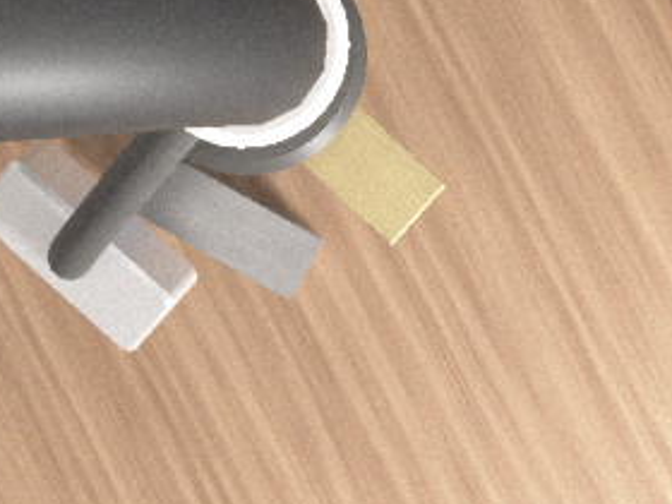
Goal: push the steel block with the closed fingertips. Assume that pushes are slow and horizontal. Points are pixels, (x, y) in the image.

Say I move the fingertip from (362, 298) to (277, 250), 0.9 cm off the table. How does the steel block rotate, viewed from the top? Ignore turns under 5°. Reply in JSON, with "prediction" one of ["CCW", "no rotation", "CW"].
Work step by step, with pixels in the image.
In the image, it goes mostly left.
The center of mass is at (224, 222).
The push's line passes through the center of mass.
Pushing left, through the center of mass, slides it with almost no turn.
Answer: {"prediction": "no rotation"}
